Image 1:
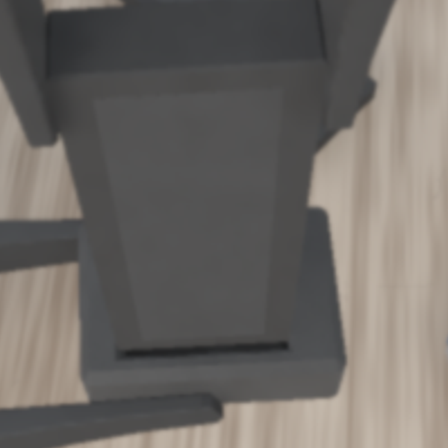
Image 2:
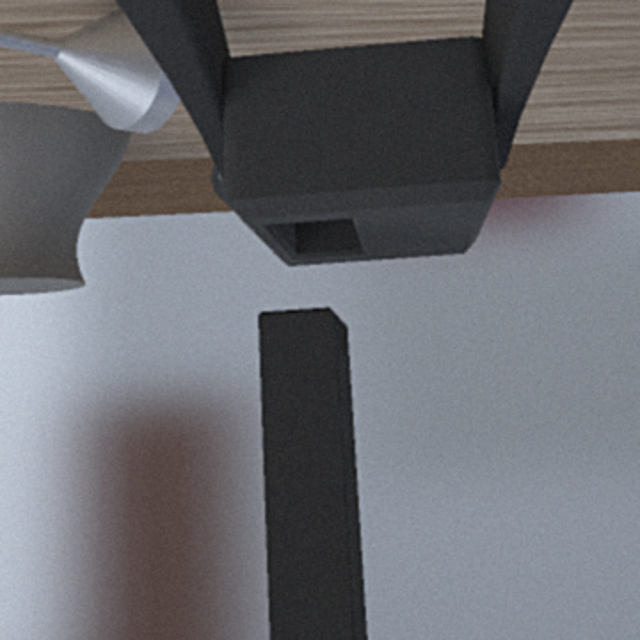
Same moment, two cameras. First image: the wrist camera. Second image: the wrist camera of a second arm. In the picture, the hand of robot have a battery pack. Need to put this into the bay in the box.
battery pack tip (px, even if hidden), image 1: (201, 320)
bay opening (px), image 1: (202, 325)
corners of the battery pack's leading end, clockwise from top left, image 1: (119, 302), (282, 293), (286, 339), (120, 348)
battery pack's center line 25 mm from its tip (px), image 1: (198, 271)
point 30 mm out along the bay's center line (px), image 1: (198, 268)
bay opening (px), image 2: (321, 241)
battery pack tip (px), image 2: (307, 318)
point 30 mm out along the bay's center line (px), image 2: (334, 469)
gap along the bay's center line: 10.4 mm
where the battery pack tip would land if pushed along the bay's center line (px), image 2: (303, 242)
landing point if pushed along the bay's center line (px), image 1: (203, 338)
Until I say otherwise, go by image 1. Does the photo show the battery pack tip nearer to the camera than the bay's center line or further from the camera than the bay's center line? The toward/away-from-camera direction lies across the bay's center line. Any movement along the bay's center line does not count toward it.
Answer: nearer
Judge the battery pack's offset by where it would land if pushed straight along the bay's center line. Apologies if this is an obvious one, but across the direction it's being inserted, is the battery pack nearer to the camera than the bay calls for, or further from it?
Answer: nearer
